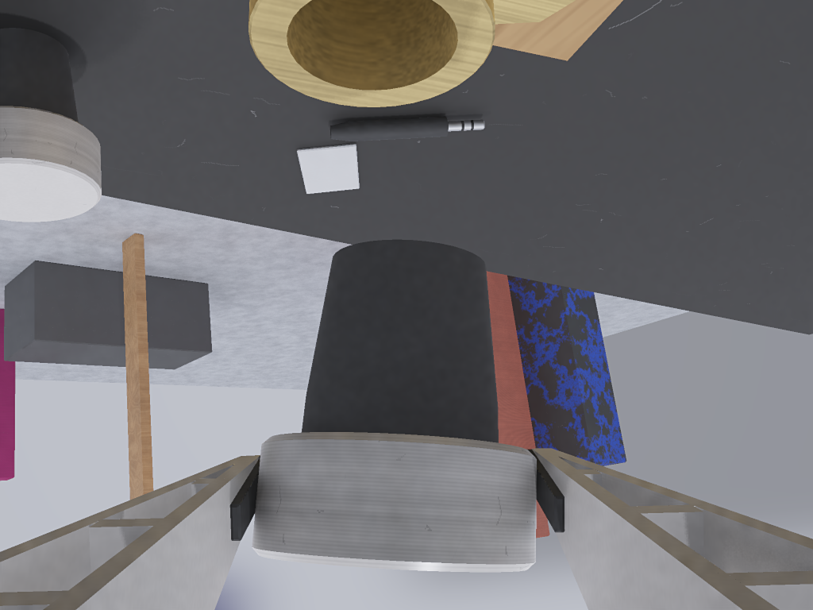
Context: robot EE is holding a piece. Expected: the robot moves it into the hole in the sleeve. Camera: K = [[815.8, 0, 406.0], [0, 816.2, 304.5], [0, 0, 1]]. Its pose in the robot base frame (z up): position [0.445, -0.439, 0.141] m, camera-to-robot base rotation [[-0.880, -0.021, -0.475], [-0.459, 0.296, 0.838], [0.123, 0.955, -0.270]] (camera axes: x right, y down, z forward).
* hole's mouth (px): (372, 42)
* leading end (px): (409, 265)
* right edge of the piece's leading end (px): (485, 269)
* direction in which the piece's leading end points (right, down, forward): [0.05, -0.97, 0.25]
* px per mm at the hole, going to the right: 6.0
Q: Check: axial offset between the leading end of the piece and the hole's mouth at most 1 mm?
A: no
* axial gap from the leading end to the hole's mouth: 40.0 mm
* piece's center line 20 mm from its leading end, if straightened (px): (412, 395)
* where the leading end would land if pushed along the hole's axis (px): (402, 40)
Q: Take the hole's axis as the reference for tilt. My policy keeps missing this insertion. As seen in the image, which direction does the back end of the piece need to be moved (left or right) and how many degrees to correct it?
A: Right, 4 degrees
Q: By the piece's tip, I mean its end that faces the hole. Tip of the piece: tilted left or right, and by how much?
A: Right by 4°
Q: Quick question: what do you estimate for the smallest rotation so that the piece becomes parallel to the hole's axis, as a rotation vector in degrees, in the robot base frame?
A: [5, -2, 0]
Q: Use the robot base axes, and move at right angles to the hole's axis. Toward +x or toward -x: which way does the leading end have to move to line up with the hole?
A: +x
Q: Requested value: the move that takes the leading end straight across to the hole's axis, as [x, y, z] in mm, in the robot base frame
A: [4.2, 2.8, -0.5]
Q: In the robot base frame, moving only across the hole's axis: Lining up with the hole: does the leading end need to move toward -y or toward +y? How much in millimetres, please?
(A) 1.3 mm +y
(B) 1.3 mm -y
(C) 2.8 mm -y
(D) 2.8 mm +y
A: D
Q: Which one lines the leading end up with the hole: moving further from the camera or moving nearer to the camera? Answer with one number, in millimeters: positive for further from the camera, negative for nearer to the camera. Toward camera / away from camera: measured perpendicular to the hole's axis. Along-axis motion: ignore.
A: 0.6
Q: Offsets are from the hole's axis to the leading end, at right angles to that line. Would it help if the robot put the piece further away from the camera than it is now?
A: Yes
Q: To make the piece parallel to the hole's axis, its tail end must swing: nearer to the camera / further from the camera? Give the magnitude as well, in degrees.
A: 3 degrees nearer
